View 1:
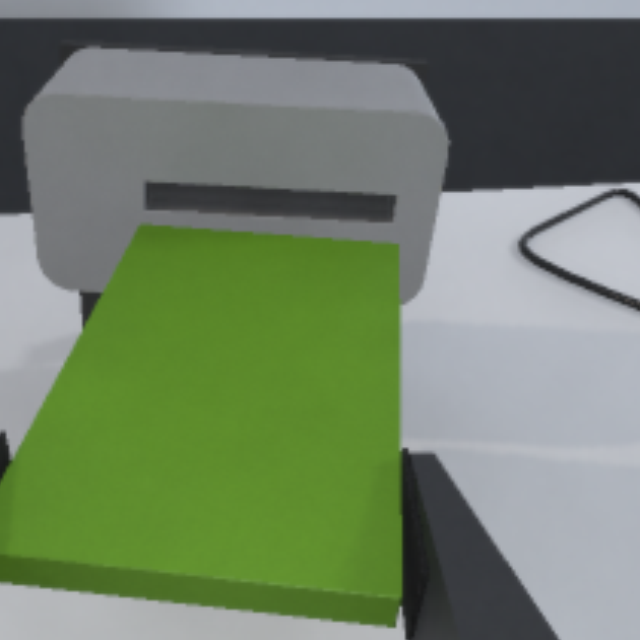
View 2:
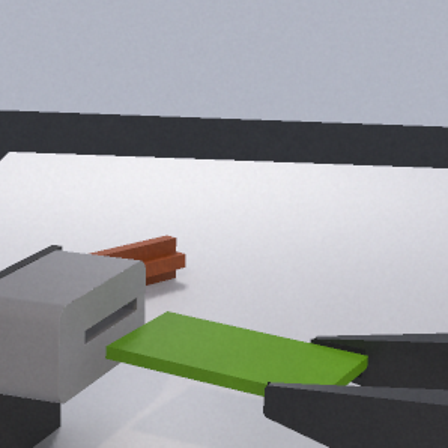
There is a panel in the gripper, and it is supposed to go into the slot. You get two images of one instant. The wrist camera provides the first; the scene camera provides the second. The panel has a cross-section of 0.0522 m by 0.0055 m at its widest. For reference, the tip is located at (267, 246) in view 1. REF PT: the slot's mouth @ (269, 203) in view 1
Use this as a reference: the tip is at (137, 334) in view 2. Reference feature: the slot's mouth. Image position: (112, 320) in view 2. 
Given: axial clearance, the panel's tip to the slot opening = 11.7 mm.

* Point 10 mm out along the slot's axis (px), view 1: (269, 220)
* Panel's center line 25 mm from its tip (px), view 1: (252, 305)
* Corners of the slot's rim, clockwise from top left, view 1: (143, 182), (397, 195), (392, 223), (144, 210)
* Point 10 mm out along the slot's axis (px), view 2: (133, 323)
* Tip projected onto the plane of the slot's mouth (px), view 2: (112, 330)
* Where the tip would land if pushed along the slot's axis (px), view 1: (268, 224)
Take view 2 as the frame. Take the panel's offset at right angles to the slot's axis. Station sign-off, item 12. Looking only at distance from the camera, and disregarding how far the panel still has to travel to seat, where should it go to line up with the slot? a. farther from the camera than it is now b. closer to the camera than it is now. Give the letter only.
b
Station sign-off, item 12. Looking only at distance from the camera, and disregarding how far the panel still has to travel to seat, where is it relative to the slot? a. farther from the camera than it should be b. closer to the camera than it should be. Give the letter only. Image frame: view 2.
a
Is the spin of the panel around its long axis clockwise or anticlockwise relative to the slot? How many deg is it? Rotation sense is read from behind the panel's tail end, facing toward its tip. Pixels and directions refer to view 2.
1.0° anticlockwise
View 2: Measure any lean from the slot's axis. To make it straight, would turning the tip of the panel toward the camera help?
Yes
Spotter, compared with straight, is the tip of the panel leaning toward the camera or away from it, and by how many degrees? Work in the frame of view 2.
Away from the camera, 4.4°
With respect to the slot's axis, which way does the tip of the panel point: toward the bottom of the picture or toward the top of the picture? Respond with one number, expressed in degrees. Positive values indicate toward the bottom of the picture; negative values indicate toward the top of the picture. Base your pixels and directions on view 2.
-4.4
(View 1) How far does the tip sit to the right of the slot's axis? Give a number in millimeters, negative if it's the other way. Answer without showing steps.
-0.2
